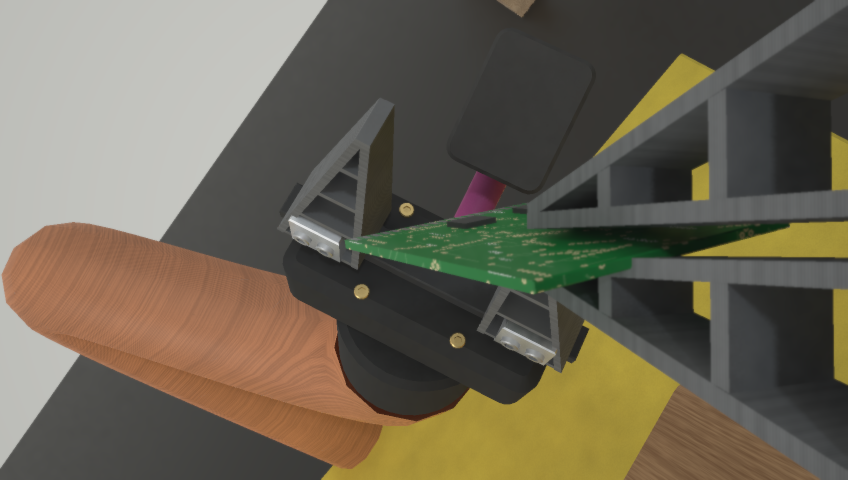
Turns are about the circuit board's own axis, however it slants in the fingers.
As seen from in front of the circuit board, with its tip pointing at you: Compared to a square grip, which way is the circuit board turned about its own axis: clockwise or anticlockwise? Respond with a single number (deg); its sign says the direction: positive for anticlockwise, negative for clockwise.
-11
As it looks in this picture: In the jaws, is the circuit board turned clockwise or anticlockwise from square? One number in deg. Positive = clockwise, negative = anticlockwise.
-11
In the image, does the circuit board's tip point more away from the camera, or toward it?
away
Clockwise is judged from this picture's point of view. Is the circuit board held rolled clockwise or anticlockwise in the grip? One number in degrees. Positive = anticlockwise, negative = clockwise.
11
